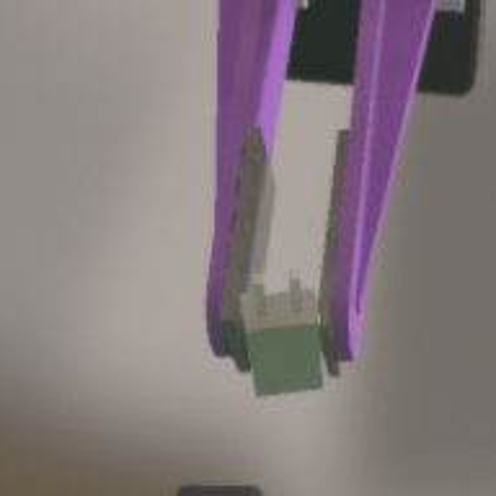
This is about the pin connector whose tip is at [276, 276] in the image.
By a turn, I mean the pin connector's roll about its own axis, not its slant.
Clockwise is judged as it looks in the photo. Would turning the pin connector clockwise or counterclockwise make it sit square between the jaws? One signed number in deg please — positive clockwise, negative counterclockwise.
13
